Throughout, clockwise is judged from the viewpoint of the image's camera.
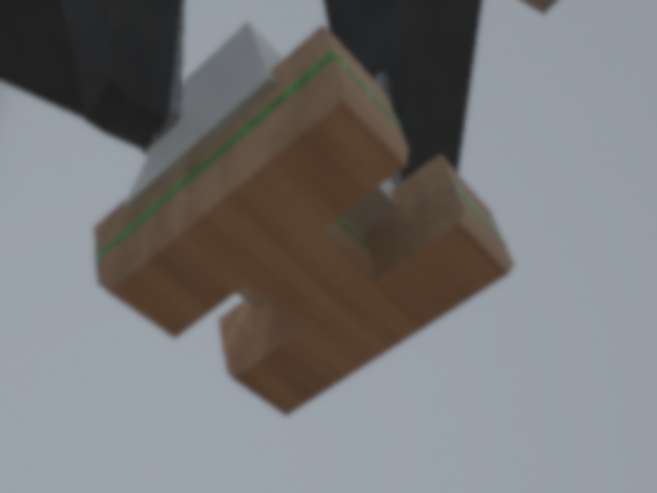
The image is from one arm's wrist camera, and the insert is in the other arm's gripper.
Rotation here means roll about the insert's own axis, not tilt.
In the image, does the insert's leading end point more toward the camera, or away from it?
Toward

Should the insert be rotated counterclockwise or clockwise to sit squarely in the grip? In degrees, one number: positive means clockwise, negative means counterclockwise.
-17.5
